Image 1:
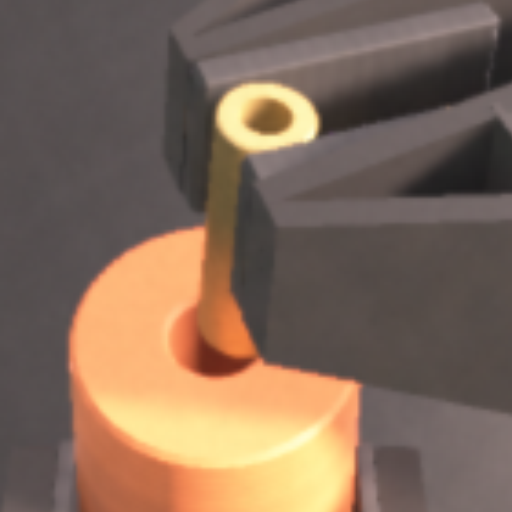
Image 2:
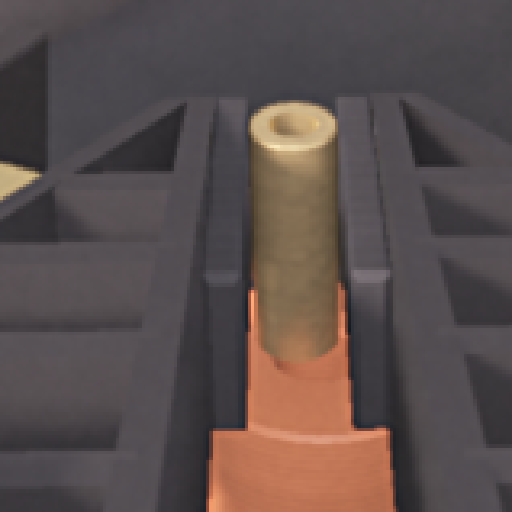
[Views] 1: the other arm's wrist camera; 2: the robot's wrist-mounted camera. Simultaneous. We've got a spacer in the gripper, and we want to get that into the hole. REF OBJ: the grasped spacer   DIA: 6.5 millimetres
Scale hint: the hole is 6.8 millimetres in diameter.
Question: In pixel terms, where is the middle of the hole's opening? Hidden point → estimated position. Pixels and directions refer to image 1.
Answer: (215, 334)

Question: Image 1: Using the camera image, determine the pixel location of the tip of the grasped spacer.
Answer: (243, 318)

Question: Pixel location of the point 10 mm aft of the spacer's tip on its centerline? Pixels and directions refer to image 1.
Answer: (255, 212)

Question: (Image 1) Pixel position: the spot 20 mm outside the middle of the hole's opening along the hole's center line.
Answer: (215, 117)

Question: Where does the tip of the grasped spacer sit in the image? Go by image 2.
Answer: (297, 333)

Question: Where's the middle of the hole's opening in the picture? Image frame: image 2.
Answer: (317, 352)

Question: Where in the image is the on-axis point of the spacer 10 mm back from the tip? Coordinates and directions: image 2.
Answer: (295, 223)

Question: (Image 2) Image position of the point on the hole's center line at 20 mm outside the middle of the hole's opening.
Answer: (320, 121)

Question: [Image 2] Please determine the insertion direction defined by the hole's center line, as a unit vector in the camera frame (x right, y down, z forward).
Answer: [0.00, 0.96, 0.29]

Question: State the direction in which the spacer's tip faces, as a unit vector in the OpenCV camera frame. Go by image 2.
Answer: [0.03, 0.94, 0.35]

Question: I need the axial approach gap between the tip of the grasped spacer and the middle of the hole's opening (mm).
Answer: 3

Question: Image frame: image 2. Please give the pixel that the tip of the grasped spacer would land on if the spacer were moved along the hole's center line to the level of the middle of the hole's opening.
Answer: (297, 363)

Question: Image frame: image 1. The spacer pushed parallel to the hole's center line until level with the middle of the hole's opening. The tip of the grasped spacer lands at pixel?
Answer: (243, 345)

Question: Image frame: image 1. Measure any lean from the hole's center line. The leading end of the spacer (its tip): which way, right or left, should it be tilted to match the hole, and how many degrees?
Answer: Right, 4°

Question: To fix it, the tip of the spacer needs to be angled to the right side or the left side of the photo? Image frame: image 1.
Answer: It needs to be angled to the right side.

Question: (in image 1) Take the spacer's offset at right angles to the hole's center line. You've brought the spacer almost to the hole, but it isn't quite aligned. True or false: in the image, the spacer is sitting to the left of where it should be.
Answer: False

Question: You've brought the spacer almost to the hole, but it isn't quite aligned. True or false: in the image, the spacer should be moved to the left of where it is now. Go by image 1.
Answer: True

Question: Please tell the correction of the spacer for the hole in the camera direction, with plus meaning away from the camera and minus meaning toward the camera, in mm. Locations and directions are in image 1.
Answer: +1 mm

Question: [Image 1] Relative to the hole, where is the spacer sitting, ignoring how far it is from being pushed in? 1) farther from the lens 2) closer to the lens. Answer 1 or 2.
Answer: 2

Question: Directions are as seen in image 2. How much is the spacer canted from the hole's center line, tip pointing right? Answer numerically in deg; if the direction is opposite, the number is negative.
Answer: 1

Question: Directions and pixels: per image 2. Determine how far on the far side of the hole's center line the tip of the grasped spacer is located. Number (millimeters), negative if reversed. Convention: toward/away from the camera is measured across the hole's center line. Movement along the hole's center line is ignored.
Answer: -2

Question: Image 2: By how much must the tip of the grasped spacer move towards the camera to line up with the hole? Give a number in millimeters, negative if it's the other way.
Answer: -2
